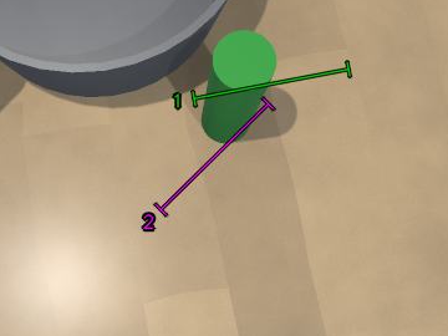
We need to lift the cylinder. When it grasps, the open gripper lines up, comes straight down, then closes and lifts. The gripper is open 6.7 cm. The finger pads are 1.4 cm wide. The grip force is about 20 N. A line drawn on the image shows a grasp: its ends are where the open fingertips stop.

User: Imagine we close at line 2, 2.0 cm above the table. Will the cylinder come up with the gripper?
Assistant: No
